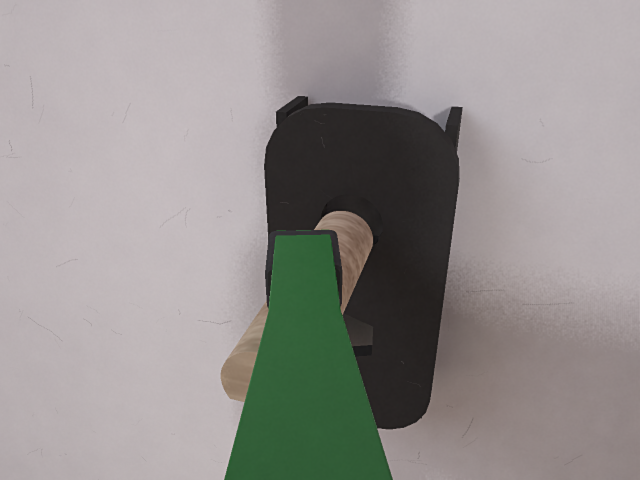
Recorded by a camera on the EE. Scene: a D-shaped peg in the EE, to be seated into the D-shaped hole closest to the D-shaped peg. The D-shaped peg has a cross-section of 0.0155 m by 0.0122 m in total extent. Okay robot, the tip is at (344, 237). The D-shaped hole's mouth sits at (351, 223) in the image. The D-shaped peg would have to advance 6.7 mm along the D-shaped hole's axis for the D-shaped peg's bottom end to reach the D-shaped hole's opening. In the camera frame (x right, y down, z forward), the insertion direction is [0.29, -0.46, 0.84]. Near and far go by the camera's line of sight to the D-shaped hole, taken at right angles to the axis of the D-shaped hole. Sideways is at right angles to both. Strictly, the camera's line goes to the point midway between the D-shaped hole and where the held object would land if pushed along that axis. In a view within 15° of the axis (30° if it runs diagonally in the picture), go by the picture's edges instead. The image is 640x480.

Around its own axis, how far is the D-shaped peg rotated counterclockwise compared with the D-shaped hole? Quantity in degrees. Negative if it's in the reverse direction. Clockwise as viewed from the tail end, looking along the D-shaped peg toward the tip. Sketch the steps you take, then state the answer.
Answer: Across its tip, its midline runs from (316, 233) to (372, 241)
Matched to the D-shaped hole, that would run from (316, 233) to (372, 241)
So it's rolled about 0°
Answer: 0
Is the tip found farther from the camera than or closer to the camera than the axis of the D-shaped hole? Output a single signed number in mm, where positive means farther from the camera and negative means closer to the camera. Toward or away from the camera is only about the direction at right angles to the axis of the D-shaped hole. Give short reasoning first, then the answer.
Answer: Tip at (344, 237), D-shaped hole at (351, 223)
Gap along the axis ≈ 6.7 mm
Pushed straight in, it lands at (350, 226)
Its miss has a component of 2.8 px farther from the camera
Scale that way ≈ 3.17 px/mm
Offset = 2.8 / 3.17 = 0.9 mm
Answer: +0.9
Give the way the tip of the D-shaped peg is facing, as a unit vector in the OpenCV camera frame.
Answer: [0.29, -0.46, 0.84]
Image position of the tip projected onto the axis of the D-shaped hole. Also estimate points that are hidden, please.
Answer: (345, 234)
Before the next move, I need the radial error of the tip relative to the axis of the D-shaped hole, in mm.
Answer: 0.9
